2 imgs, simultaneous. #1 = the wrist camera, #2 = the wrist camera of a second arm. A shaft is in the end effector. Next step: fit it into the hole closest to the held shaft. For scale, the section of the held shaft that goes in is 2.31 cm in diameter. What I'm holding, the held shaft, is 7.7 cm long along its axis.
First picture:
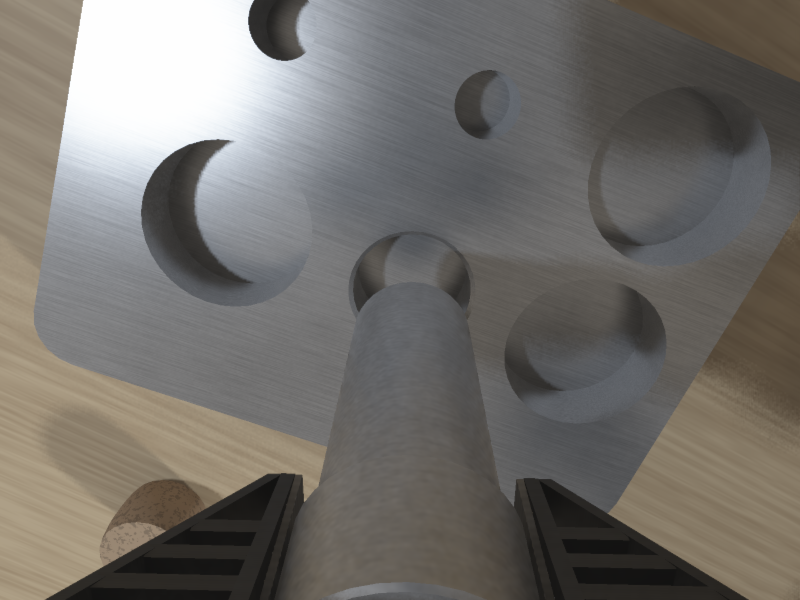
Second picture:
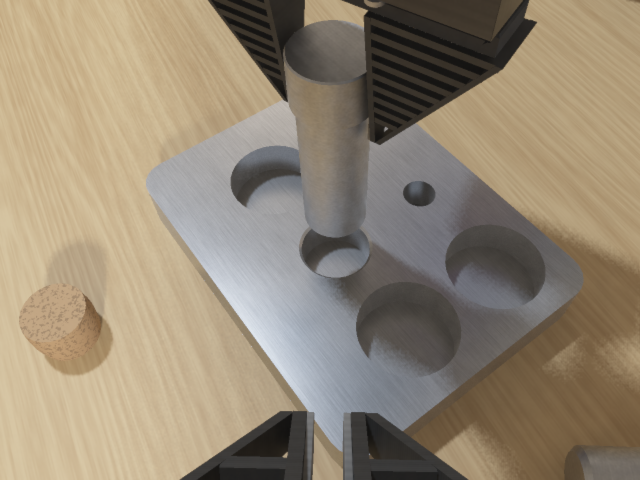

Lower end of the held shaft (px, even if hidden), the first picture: (411, 331)
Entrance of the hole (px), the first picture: (411, 293)
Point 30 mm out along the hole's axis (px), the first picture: (410, 348)
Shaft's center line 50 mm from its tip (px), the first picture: (408, 495)
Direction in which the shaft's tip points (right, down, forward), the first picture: [0.02, -0.37, 0.93]
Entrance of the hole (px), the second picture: (335, 246)
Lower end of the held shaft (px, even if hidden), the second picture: (335, 214)
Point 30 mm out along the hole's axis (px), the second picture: (335, 202)
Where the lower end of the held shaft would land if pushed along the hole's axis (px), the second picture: (335, 246)
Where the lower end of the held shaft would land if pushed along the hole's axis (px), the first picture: (412, 293)

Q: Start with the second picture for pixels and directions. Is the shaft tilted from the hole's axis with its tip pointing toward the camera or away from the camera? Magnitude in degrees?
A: 0 degrees

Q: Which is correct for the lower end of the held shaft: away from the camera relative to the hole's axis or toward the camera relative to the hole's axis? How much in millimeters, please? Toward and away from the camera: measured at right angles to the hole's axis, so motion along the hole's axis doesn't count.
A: 0 mm
